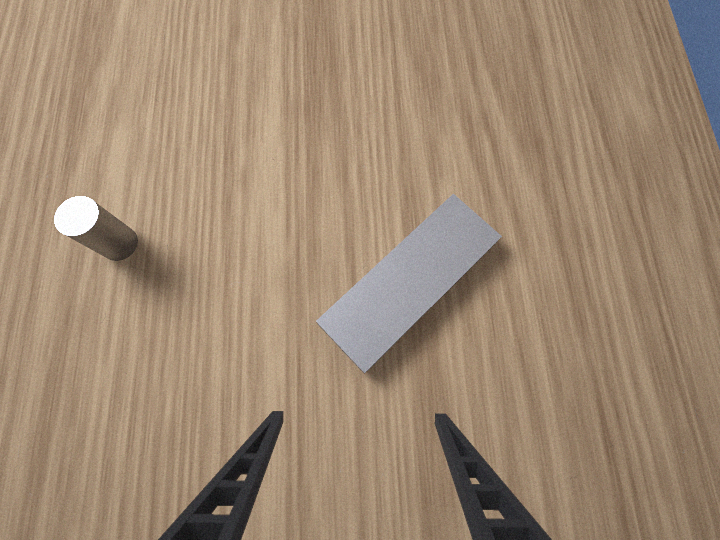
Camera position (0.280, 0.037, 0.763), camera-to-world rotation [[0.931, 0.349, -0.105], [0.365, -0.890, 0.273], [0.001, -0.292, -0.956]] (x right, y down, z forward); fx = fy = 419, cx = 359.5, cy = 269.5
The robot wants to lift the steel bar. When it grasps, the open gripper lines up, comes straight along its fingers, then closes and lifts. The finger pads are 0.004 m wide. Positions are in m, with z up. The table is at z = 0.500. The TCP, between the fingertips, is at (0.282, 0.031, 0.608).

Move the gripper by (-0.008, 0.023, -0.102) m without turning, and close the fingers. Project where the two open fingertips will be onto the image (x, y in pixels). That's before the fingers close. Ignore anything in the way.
(317, 366) and (405, 367)

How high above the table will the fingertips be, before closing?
0.006 m

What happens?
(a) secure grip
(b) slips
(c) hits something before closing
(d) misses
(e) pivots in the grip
b
